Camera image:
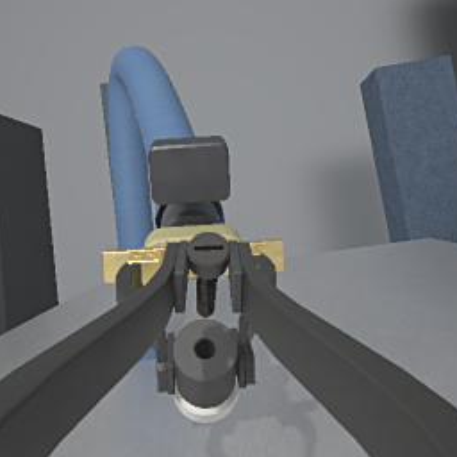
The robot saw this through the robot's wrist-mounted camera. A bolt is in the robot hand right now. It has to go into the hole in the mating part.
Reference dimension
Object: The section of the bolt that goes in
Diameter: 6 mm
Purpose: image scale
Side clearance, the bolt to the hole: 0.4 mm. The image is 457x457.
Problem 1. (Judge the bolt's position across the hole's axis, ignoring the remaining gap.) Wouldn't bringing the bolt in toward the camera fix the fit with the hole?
Yes

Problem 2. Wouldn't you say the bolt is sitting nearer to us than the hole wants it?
No

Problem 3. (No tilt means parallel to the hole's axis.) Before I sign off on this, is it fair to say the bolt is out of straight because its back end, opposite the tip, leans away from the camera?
No
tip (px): (205, 308)
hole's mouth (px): (205, 348)
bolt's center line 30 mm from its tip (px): (208, 253)
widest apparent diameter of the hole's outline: 21 px
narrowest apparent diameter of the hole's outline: 20 px
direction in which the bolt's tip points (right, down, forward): [-0.04, 0.73, 0.68]
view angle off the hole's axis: 28.1 degrees
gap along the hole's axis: 18 mm
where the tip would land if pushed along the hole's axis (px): (205, 339)
